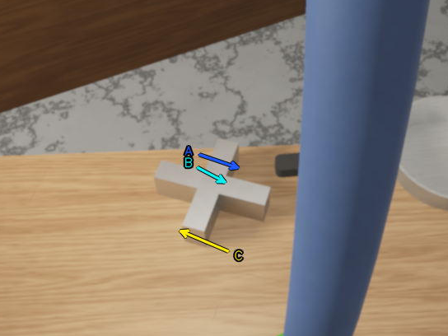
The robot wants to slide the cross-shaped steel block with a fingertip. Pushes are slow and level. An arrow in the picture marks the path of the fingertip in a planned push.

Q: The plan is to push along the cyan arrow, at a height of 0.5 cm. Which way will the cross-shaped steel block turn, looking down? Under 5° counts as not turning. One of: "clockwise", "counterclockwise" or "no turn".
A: clockwise
